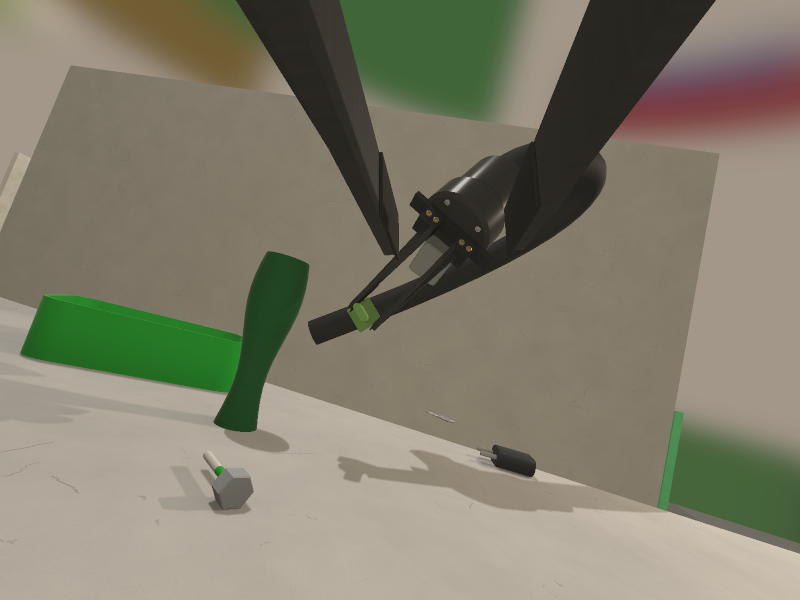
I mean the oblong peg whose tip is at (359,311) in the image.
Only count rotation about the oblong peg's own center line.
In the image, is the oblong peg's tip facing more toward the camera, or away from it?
Toward
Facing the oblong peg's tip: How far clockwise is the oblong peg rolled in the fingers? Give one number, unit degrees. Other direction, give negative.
16.6
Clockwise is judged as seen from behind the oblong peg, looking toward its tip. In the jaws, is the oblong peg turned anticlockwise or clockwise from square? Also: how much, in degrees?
Anticlockwise, 16.6 deg
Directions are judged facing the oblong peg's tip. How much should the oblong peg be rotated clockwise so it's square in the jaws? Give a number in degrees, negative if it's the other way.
-16.6
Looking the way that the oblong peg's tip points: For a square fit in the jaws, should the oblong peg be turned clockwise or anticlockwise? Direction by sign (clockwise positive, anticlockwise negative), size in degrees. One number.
16.6
